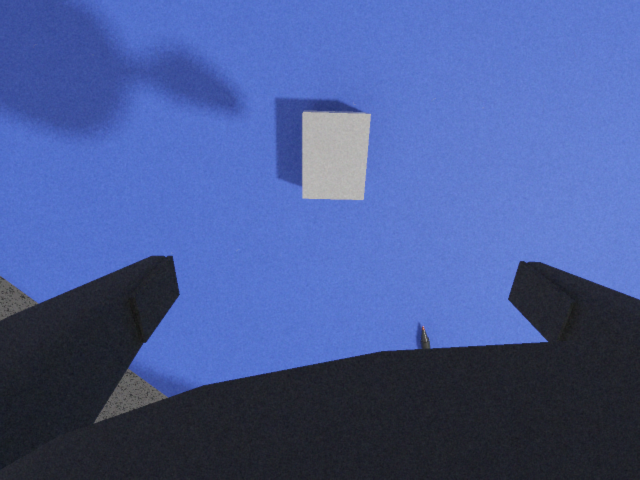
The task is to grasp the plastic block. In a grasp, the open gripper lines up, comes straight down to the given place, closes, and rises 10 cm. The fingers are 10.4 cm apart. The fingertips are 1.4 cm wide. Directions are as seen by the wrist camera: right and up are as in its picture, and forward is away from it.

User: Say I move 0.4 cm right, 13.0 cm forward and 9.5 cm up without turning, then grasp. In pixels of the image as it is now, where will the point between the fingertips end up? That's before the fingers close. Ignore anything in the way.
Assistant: (336, 123)

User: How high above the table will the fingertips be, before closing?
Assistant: 1.8 cm

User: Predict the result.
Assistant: It's held firmly, and lifts cleanly.

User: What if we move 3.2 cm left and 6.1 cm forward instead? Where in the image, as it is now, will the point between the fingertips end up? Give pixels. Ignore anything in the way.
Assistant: (271, 263)

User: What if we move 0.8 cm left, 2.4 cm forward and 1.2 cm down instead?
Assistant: (319, 302)
